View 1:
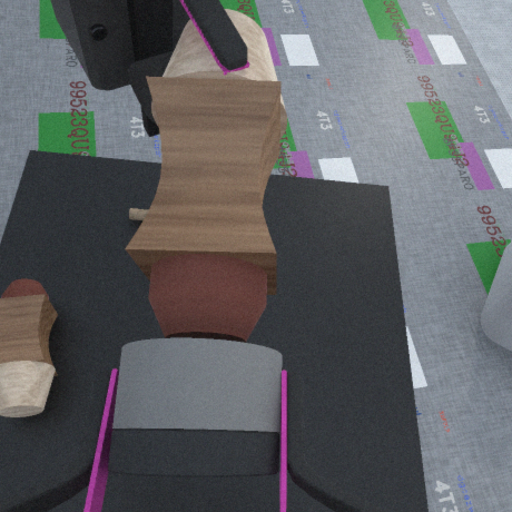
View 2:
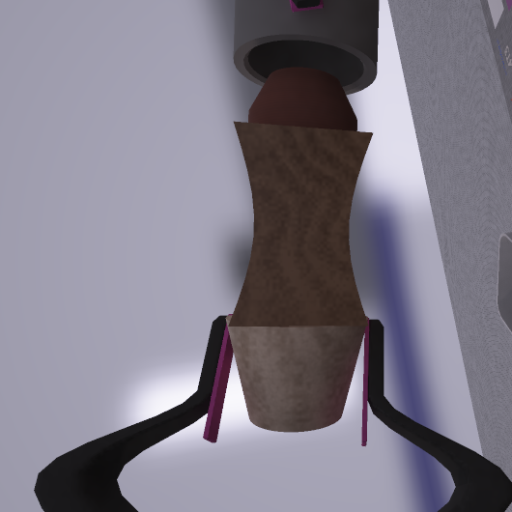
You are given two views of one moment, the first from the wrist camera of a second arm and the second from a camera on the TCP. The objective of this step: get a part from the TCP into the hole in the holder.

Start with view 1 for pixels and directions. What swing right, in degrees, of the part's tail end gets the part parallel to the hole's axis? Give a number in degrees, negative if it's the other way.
0.2
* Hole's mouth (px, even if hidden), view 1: [204, 354]
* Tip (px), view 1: [206, 340]
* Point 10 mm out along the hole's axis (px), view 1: [207, 309]
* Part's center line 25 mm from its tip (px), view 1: [213, 234]
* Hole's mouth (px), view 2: [306, 71]
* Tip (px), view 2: [304, 83]
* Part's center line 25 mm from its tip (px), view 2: [302, 187]
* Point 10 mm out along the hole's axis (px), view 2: [305, 112]
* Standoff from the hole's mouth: 2.9 mm
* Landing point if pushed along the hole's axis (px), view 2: [305, 71]
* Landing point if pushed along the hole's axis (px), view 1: [205, 353]
